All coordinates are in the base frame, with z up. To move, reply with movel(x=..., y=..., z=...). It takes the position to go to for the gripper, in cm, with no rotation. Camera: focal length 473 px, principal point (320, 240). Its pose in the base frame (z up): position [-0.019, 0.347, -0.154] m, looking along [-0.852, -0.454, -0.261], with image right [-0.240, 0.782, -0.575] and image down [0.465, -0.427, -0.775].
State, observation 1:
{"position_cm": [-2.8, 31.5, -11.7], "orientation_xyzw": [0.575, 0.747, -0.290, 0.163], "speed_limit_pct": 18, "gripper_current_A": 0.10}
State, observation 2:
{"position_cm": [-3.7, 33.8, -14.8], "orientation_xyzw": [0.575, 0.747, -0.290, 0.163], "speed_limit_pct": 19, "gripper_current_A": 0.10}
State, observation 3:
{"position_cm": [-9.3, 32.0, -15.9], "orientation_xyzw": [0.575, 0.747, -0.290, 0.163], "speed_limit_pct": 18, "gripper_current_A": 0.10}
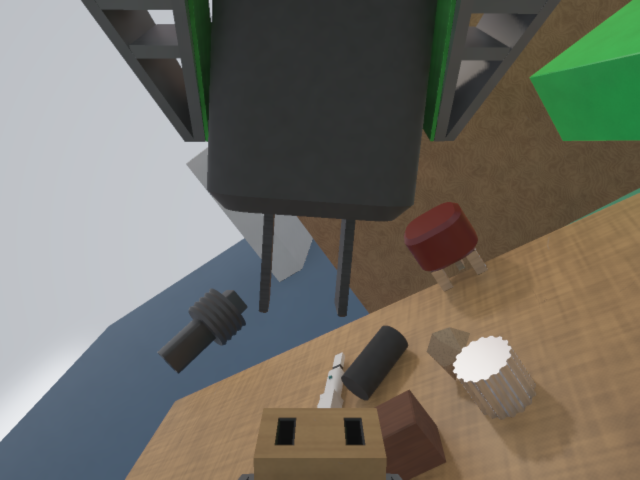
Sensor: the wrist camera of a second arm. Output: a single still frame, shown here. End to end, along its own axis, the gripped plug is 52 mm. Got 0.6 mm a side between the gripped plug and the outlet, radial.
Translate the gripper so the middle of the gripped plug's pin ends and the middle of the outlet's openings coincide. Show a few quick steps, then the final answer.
Now at [-9.3, 32.0, -15.9]
Move by [0.3, -1.2, -2.3]
x: -9.3 + 0.3 = -9.0
y: 32.0 - 1.2 = 30.8
z: -15.9 - 2.3 = -18.2
=> movel(x=-9.0, y=30.8, z=-18.2)
